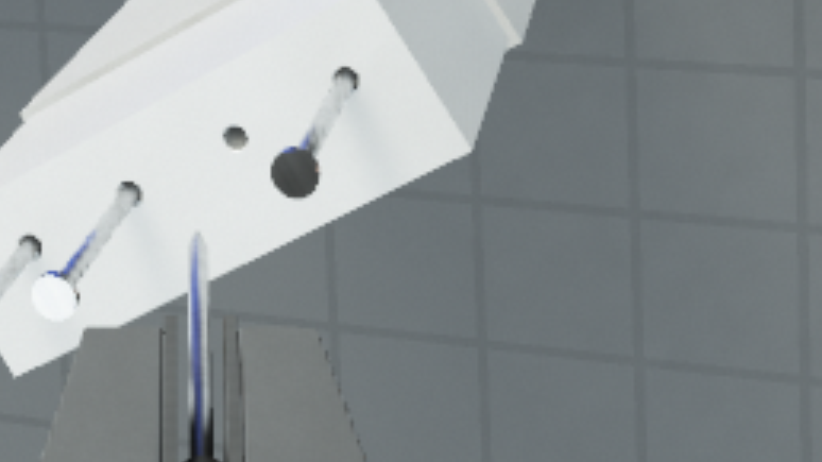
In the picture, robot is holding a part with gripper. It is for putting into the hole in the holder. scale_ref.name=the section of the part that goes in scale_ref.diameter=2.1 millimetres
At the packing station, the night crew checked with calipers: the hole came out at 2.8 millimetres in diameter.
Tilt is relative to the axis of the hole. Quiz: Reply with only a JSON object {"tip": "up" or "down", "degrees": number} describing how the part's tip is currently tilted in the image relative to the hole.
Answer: {"tip": "up", "degrees": 8}
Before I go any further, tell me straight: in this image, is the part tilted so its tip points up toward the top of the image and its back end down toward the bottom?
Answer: Yes
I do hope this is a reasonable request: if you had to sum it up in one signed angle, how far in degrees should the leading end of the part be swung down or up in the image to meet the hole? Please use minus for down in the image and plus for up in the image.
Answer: -8°
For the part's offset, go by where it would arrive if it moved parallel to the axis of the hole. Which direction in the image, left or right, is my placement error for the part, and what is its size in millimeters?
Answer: Left, 0.9 mm
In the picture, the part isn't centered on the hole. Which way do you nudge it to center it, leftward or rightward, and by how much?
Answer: Rightward, 0.9 mm
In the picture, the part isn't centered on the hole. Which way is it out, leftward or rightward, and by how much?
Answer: Leftward, 0.9 mm
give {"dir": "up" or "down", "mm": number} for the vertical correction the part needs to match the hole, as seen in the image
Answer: {"dir": "up", "mm": 5.3}
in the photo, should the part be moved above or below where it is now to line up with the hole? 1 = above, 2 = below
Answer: 1
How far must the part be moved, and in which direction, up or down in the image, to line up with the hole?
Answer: 5.3 mm up
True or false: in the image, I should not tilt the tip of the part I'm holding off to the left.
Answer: True
